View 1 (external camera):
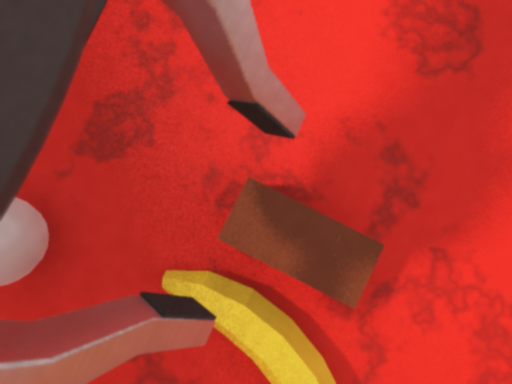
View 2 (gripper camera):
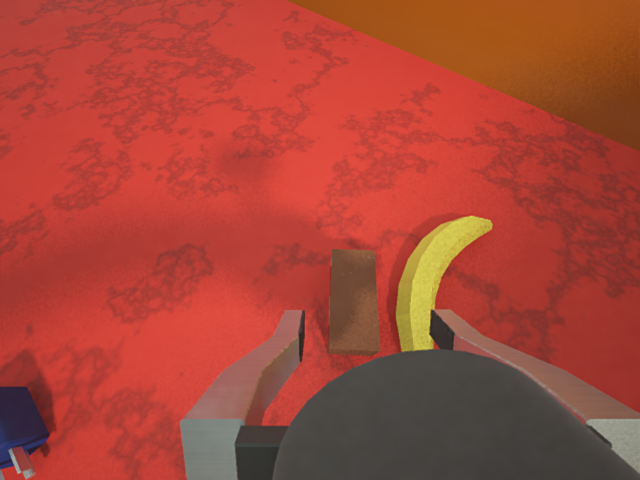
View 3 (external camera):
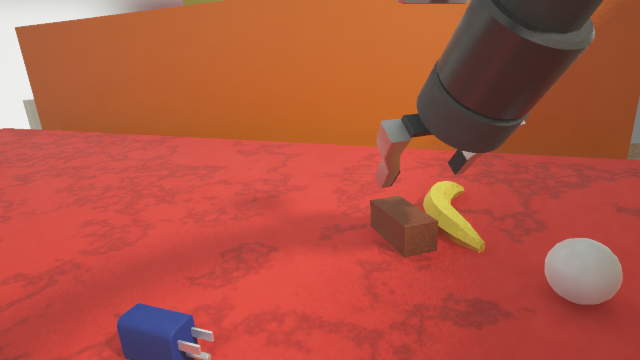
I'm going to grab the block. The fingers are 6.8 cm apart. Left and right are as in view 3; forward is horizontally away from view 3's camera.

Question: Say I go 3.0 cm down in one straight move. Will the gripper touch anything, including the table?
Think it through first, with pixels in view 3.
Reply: Path of the gripper's tip: (420, 174) to (419, 204)
Height above the table: 7.8 cm to 4.8 cm
Nothing is in the way.
Answer: No.
